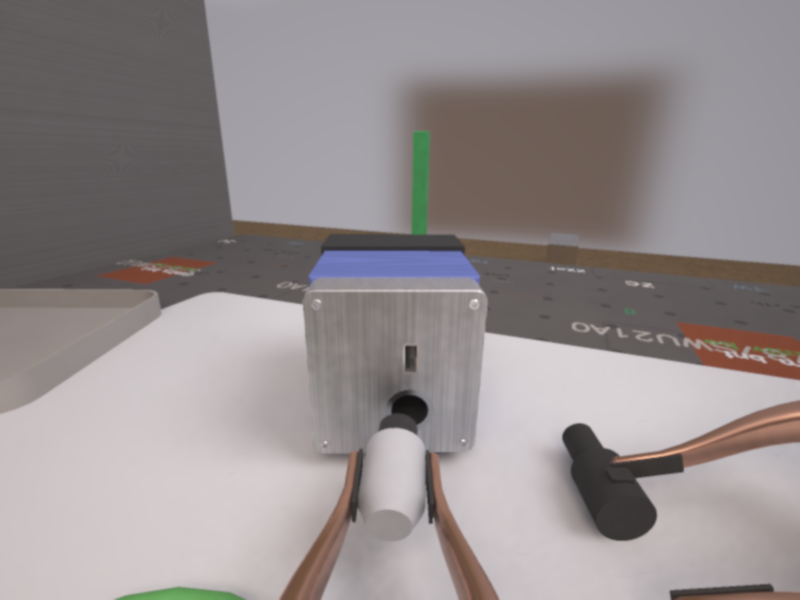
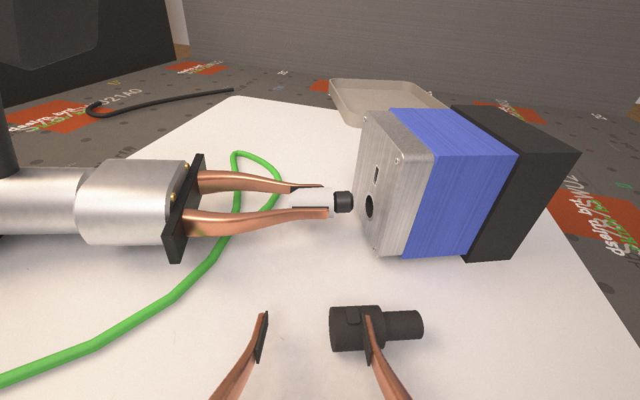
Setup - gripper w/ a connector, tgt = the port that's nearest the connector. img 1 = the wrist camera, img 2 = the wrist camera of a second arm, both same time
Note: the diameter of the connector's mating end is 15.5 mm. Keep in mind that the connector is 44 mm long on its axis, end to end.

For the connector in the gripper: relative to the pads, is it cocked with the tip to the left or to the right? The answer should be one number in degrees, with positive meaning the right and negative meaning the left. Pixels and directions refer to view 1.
+3
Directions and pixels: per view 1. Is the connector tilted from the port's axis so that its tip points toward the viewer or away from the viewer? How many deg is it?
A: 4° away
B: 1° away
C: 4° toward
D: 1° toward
C
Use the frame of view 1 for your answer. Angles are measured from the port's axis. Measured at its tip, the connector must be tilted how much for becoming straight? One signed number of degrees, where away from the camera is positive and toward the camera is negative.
+4°
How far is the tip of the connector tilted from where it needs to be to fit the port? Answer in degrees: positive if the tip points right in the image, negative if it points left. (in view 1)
+6°
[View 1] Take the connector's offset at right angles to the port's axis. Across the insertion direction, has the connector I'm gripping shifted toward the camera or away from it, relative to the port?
It has shifted toward the camera.
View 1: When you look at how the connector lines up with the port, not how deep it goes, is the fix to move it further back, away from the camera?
Yes
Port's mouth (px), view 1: (409, 410)
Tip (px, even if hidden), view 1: (398, 425)
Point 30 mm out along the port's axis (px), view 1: (414, 460)
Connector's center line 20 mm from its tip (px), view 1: (394, 463)
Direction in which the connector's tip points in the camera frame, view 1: [0.06, -0.41, 0.91]
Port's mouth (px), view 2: (369, 206)
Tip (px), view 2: (352, 201)
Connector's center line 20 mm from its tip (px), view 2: (323, 202)
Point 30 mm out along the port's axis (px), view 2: (327, 208)
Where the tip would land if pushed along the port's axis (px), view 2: (367, 200)
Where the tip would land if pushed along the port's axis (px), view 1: (397, 408)
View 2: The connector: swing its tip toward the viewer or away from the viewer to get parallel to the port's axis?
Away
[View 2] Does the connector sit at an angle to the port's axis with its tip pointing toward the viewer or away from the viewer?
Toward
